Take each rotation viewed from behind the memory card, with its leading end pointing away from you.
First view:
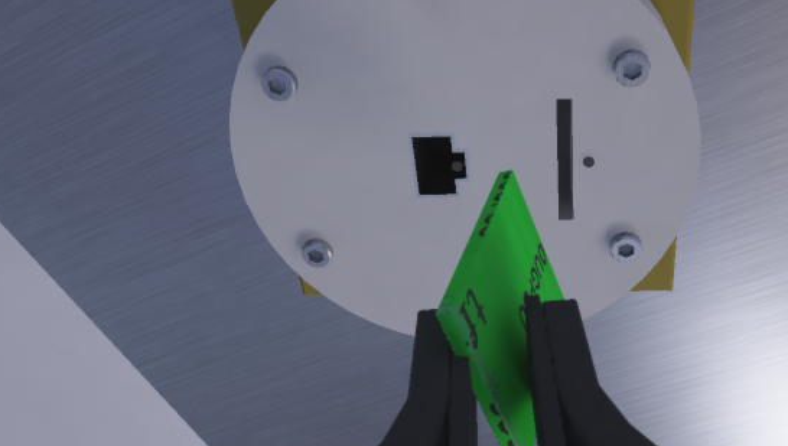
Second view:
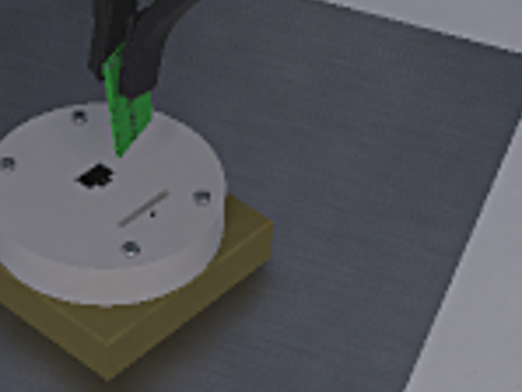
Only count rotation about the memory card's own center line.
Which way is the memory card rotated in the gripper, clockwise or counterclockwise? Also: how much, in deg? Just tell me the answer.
17.5° counterclockwise
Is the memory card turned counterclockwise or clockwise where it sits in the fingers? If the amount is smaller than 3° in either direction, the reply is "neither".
Counterclockwise
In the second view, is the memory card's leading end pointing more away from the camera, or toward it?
Away
